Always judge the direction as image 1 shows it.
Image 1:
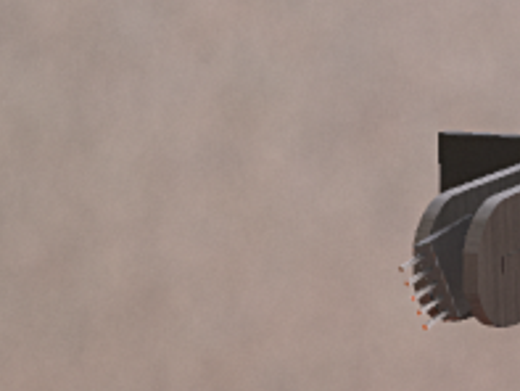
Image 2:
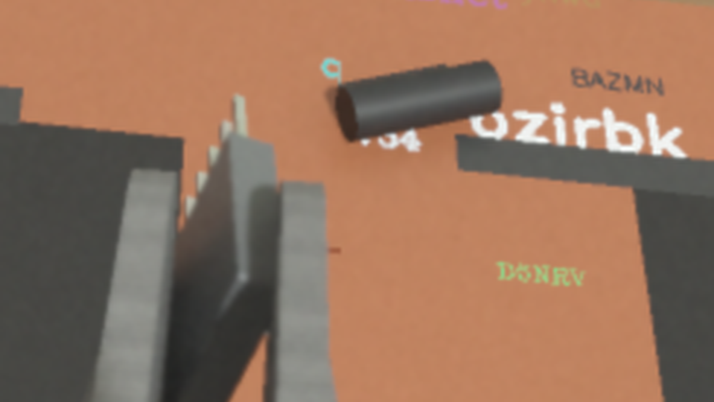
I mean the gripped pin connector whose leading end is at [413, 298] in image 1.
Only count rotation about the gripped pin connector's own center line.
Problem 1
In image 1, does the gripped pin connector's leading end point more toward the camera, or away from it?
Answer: Toward
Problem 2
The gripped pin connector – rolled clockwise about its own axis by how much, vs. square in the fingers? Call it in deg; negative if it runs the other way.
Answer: -19
